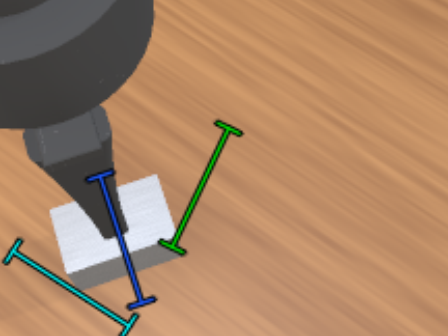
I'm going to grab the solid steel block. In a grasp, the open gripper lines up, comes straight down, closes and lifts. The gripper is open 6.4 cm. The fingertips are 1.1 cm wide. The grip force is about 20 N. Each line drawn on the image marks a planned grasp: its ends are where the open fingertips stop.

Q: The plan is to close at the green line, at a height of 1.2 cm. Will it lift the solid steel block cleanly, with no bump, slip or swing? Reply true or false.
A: false
